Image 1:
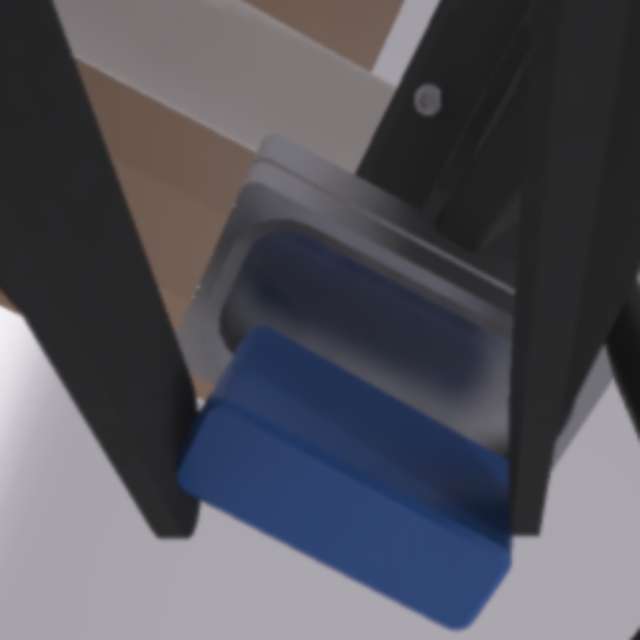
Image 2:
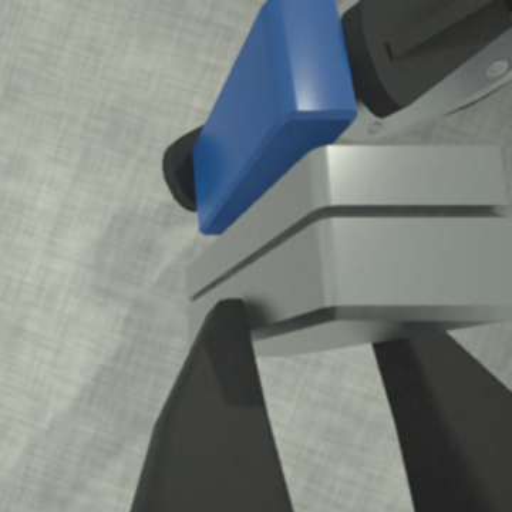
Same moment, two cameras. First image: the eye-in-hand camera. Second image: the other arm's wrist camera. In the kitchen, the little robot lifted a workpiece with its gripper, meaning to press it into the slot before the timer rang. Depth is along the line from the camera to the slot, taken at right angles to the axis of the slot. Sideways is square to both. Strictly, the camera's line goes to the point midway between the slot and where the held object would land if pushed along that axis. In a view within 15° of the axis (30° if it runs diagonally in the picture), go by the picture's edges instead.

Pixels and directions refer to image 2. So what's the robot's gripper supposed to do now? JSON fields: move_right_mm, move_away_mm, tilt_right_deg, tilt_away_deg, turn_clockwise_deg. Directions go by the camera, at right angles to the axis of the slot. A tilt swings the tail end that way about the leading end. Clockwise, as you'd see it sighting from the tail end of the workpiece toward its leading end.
{"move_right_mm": 5.1, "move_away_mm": 3.6, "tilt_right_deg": 2, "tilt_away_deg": -5, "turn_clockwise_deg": -1}
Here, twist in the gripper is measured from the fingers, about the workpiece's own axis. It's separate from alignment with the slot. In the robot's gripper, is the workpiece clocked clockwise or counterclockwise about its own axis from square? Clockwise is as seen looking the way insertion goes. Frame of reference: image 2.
Clockwise
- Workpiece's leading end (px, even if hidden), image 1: [369, 433]
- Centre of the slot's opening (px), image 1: [391, 366]
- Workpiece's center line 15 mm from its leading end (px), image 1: [354, 484]
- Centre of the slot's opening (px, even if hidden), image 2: [292, 229]
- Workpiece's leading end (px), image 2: [260, 190]
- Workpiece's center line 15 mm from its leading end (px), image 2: [253, 128]
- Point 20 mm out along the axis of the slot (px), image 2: [285, 139]
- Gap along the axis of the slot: 8.2 mm
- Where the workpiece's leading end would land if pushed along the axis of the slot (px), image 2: [263, 228]
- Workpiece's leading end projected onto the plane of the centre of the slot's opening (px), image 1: [372, 406]
